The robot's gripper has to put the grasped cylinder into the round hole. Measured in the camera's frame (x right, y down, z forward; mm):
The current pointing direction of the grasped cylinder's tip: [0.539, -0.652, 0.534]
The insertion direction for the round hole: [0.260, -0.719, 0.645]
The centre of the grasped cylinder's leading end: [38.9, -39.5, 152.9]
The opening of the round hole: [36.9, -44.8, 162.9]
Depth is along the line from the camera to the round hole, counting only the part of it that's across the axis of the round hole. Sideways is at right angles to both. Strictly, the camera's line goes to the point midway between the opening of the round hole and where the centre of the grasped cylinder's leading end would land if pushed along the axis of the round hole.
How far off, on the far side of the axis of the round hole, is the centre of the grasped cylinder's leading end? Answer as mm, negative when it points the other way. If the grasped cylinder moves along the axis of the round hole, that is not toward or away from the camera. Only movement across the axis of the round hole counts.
-4
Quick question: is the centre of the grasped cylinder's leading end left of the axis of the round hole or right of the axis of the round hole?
Right
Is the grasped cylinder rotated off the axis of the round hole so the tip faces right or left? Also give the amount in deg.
Right, 18°
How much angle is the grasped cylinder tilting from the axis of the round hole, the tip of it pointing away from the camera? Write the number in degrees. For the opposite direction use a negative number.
-2
